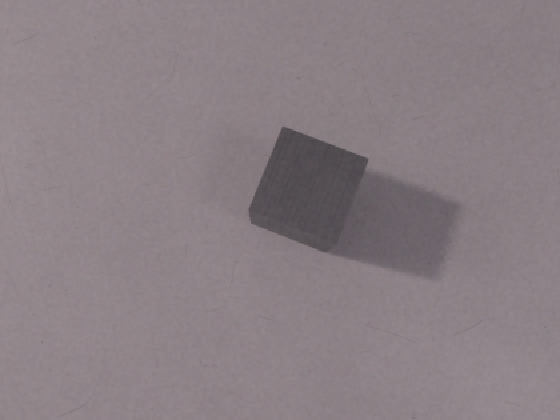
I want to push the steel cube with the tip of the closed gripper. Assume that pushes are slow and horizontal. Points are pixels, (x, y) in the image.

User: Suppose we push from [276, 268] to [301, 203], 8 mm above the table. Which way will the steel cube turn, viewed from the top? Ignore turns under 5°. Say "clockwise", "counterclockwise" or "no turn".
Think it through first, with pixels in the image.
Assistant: In the image, it goes mostly up.
The center of mass is at [305, 193]. Projected to the push's height, it's at [303, 198].
The push's line passes through the center of mass.
Pushing up, through the center of mass, slides it with almost no turn.
Answer: no turn
